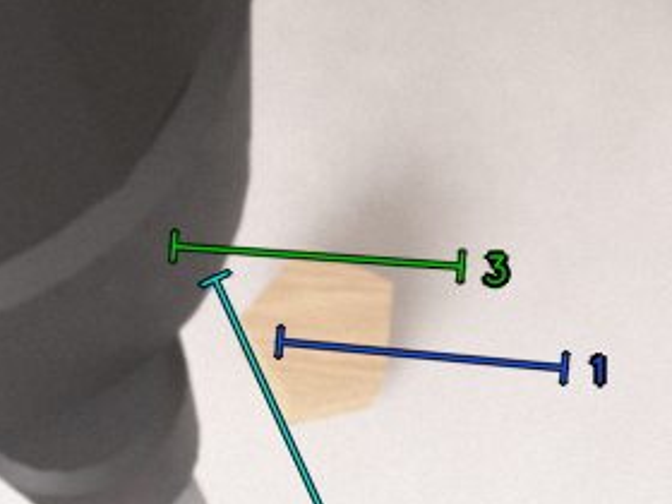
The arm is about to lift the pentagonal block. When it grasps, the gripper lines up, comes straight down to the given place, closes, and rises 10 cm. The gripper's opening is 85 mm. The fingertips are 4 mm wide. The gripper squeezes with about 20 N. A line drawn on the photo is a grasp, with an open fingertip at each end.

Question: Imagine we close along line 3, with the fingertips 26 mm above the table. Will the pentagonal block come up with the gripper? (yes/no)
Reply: no
